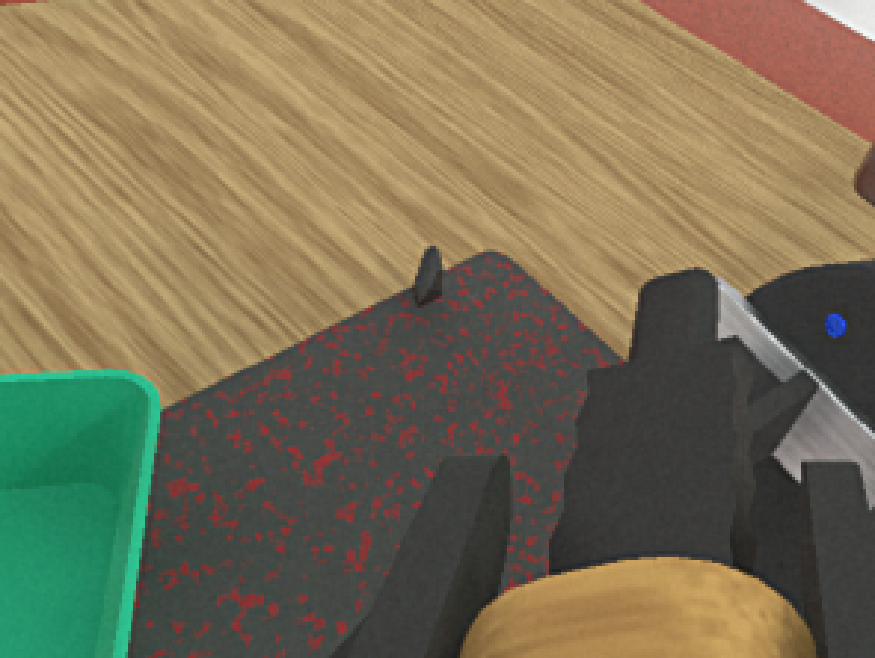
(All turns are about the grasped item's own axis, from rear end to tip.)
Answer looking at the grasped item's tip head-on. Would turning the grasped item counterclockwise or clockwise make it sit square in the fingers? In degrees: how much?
counterclockwise, 19°
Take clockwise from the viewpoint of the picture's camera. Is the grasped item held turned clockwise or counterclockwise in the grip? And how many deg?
counterclockwise, 19°
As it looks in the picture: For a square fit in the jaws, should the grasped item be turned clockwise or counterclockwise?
clockwise
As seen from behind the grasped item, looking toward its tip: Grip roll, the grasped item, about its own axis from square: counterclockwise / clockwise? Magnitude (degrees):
counterclockwise, 19°
